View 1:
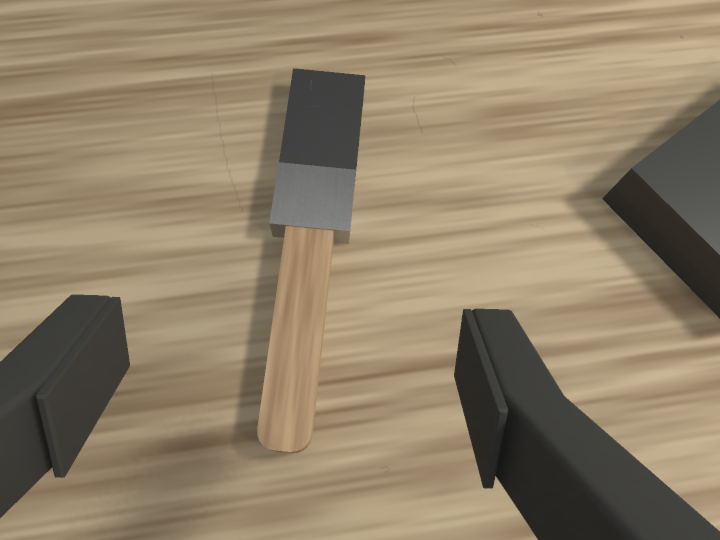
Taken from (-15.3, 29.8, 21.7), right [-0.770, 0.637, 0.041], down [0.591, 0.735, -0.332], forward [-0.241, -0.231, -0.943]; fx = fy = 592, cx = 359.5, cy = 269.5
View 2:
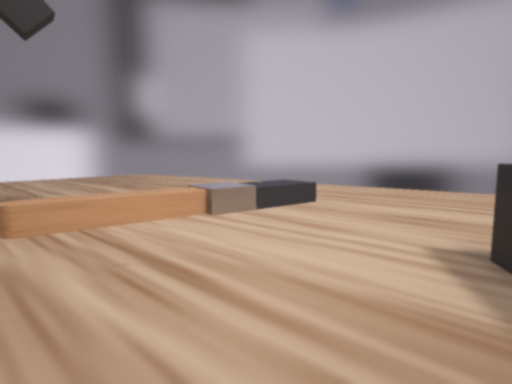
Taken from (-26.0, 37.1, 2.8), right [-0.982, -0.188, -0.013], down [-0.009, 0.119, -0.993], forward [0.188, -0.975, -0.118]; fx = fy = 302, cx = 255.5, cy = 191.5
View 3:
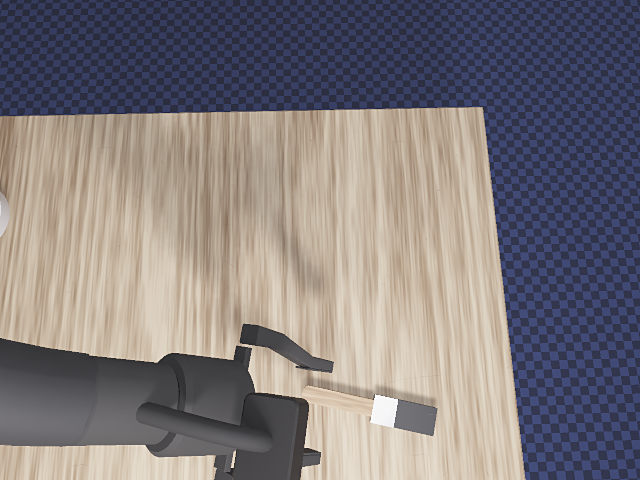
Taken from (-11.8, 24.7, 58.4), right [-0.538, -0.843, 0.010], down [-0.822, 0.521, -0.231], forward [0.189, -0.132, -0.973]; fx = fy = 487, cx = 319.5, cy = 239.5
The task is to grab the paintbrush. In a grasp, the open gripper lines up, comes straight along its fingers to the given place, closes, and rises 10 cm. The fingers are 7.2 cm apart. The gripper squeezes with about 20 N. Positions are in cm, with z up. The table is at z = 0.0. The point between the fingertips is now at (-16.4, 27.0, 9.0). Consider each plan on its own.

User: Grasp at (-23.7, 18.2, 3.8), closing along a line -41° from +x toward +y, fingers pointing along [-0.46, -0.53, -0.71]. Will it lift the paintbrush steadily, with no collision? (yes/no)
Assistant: no

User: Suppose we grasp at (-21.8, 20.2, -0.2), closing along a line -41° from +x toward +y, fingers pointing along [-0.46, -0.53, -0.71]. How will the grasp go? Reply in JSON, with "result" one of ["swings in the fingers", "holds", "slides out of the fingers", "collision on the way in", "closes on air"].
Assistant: {"result": "collision on the way in"}

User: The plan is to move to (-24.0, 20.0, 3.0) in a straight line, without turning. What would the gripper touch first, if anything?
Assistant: Nothing
